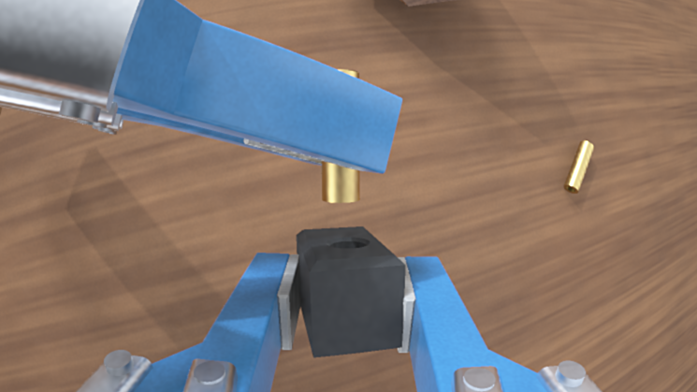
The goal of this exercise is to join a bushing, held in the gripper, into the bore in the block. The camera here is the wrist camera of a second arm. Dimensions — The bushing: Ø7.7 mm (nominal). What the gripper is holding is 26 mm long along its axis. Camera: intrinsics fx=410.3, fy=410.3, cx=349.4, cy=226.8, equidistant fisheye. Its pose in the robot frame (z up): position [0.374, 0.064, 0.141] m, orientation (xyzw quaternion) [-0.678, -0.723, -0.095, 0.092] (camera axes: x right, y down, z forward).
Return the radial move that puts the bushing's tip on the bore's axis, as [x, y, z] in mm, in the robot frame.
[-0.8, 2.1, -2.7]
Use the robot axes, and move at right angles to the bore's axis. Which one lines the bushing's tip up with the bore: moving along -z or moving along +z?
-z
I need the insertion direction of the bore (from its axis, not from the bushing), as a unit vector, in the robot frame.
[0.97, 0.12, -0.20]
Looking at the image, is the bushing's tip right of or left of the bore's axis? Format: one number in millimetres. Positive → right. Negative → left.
-1.4
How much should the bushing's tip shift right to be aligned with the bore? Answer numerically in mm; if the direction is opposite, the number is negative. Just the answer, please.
1.4
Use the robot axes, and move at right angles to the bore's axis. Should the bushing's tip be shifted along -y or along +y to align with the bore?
+y
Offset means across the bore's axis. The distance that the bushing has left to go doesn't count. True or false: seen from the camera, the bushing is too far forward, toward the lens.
True
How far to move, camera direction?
3.2 mm away from the camera.
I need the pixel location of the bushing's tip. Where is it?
(341, 199)
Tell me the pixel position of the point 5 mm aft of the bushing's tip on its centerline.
(340, 175)
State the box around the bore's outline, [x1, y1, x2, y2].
[329, 237, 366, 247]
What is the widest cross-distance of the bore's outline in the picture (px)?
37 px
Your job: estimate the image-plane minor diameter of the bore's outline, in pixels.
10 px
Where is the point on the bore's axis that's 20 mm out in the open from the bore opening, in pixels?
(347, 148)
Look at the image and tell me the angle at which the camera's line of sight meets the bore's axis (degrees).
75°
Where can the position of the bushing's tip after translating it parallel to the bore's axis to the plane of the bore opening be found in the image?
(341, 246)
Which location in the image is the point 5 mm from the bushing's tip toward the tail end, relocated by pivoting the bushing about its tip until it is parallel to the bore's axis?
(340, 175)
